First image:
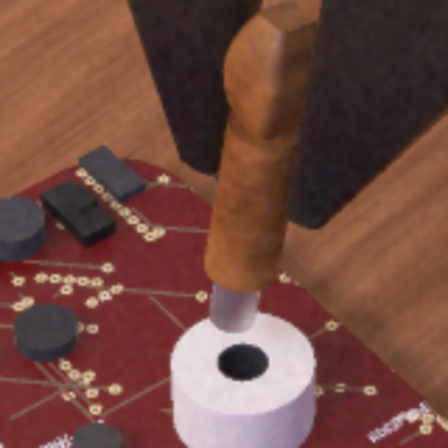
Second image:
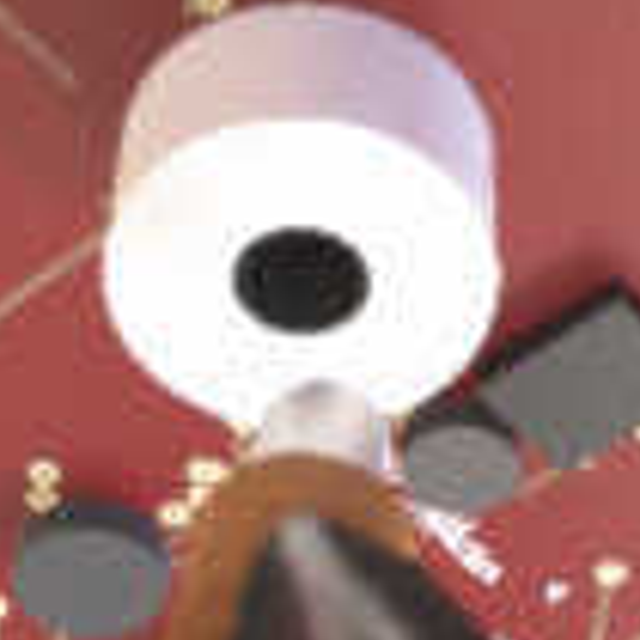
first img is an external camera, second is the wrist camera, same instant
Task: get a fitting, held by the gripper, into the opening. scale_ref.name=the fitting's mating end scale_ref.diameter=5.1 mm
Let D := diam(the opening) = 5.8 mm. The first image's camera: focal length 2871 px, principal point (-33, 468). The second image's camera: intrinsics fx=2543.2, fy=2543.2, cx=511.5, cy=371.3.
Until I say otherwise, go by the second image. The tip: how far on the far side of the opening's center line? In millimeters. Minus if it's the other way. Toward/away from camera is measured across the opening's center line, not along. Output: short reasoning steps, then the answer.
The second image: tip at (324, 431), opening at (301, 282)
The first image: tip at (231, 318), opening at (242, 362)
Let g be the gap along the axis, d the offset away from the second image's camera, and s the offset to the right in the second image
s ≈ 1.2 mm
In the second image it looks 5.7 mm out along the axis: 0.62 g + 0.79 d - 0.01 s = 5.7
In the first image it looks -1.1 mm across the axis (right is positive): -0.99 d - 0.12 s = -1.1
Solving: g = 8.0 mm, d = 1.0 mm
Answer: 1.0
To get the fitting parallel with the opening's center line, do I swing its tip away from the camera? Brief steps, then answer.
Tip at (324, 431)
10 mm back along its center line: (297, 587)
If it were straight, that would be at (317, 619)
The difference has a component of 28.9 px toward the camera
At about 20.24 px/mm, that's 28.9 / 20.24 = 1.4 mm
Its back end leans asin(1.4 / 10) = 8° that way, so its tip points away from the camera
Answer: No
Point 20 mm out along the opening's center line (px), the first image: (240, 230)
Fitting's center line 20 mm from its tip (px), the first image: (258, 174)
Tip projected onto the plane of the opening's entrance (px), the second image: (329, 301)
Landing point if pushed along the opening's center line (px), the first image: (232, 369)
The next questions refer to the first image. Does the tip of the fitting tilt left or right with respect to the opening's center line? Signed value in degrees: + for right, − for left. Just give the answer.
-9
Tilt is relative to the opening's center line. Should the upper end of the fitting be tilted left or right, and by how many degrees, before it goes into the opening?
Left, 9 degrees
